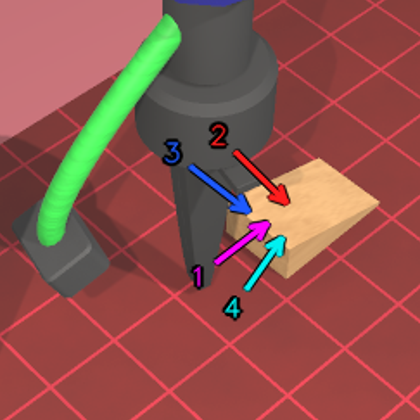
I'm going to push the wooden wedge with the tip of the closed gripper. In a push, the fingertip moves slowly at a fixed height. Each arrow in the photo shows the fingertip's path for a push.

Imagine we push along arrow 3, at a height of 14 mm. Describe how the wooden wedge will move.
It slides, and turns counterclockwise by about 10° (seen from above).
